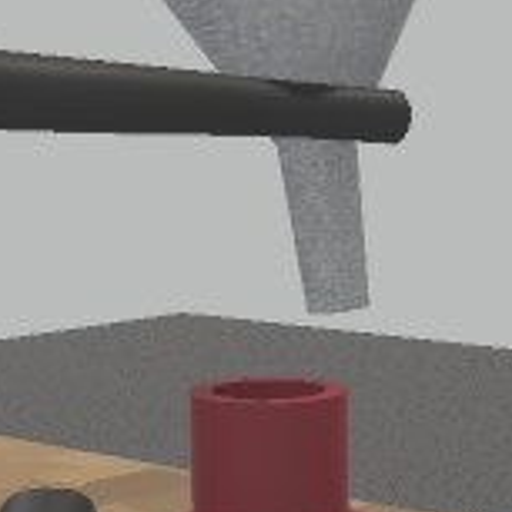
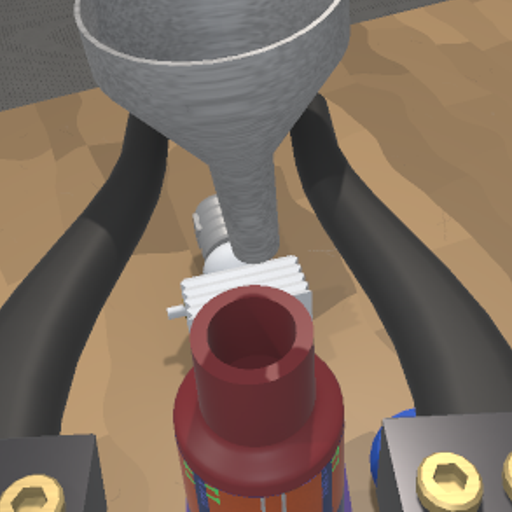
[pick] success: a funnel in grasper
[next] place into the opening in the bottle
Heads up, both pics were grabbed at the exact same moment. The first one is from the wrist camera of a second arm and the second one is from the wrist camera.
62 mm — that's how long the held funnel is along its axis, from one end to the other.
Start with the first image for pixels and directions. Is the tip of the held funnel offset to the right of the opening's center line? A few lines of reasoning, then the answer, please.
Lower end at (338, 308), opening at (268, 389)
Gap along the axis ≈ 12.1 mm
Pushed straight in, it lands at (339, 384)
Its miss has a component of 71.0 px right
Scale that way ≈ 6.38 px/mm
Offset = 71.0 / 6.38 = 11.1 mm
Final answer: Yes
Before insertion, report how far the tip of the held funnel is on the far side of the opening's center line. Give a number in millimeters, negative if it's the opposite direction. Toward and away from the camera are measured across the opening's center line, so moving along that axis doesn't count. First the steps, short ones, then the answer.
The first image: lower end at (338, 308), opening at (268, 389)
The second image: lower end at (255, 245), opening at (251, 331)
Let g be the gap along the axis, d the offset away from the first image's camera, and s the offset to the right in the first image
s ≈ 11.1 mm
In the first image it looks 12.6 mm out along the axis: 0.98 g + 0.17 d = 12.6
In the second image it looks 2.4 mm across the axis (right is positive): -0.85 d + 0.52 s = 2.4
Solving: g = 12.2 mm, d = 4.0 mm
Final answer: 4.0
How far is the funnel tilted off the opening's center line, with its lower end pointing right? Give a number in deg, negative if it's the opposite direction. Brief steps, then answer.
Lower end at (338, 308)
30 mm back along its center line: (313, 117)
If it were straight, that would be at (336, 115)
The difference has a component of 22.8 px left
At about 6.52 px/mm, that's 22.8 / 6.52 = 3.5 mm
Its tail end leans asin(3.5 / 30) = 7° that way, so its lower end points right
Final answer: 7
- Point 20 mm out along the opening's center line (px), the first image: (265, 262)
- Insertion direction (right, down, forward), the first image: [0.00, 0.98, 0.21]
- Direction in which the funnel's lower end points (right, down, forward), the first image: [0.12, 0.97, 0.21]
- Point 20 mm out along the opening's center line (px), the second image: (245, 258)
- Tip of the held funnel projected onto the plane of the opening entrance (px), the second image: (259, 287)
